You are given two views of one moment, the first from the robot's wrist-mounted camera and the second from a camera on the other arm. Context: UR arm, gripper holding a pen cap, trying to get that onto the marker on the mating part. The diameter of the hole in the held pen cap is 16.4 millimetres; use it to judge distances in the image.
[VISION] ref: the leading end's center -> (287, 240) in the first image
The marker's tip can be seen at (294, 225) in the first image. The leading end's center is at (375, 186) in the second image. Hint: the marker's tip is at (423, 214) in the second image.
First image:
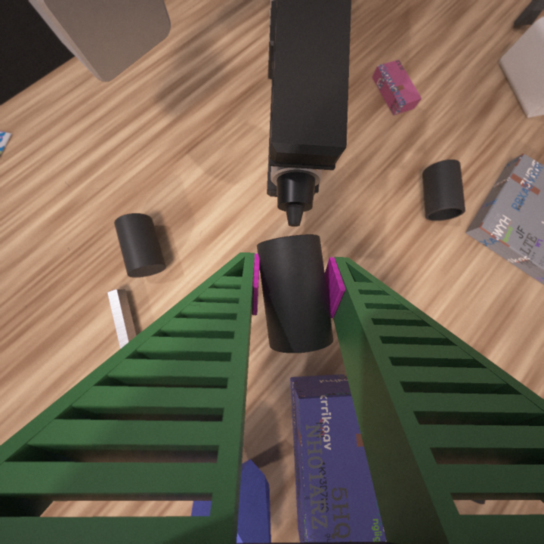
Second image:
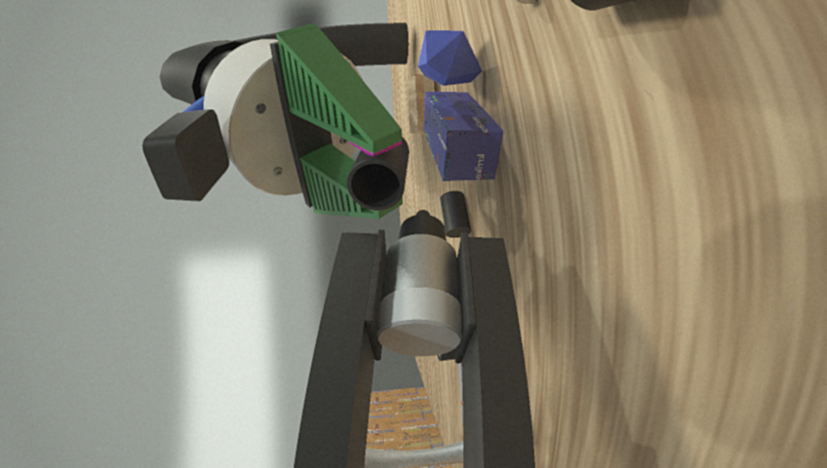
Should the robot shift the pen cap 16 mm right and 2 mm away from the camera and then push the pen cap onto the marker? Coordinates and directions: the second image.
Not yet. Swing the pen cap's tail end 10 degrees towards the camera, pivoting on its leading end. Then make that move, and push it straight on.
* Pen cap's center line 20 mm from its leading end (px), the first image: (296, 305)
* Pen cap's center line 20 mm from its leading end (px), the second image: (382, 162)
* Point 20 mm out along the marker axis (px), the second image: (423, 177)
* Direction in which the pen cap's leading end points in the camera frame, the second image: [-0.04, 0.59, -0.80]
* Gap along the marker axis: 9 mm
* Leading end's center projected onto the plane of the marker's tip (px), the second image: (371, 203)
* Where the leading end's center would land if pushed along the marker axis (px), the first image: (288, 212)
